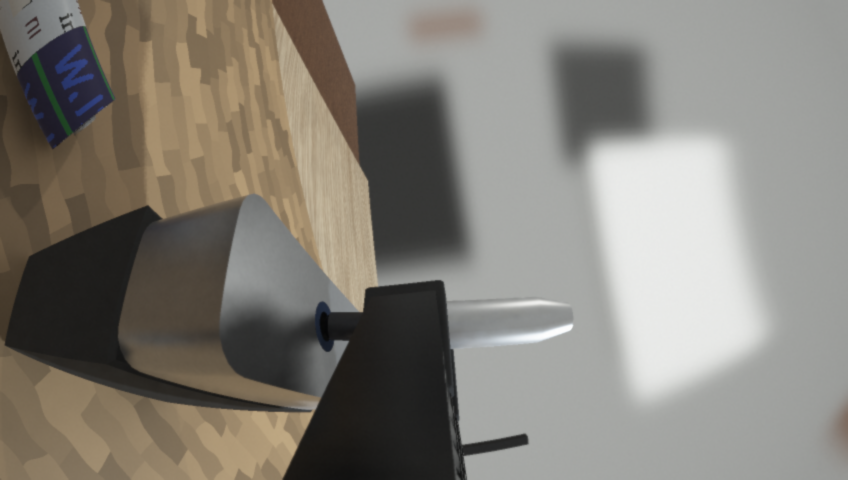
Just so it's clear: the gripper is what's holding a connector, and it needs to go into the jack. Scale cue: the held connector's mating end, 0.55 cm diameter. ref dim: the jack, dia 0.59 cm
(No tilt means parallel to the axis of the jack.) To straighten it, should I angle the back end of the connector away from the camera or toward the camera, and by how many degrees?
Toward the camera, 5.6 degrees

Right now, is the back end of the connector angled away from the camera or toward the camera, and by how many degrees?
Away from the camera, 5.6 degrees

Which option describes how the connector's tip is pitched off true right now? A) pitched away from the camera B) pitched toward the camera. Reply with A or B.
B

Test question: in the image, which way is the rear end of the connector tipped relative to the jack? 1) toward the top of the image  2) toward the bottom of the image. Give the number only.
2

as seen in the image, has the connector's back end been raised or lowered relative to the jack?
it's been lowered.

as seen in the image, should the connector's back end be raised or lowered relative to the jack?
it should be raised.
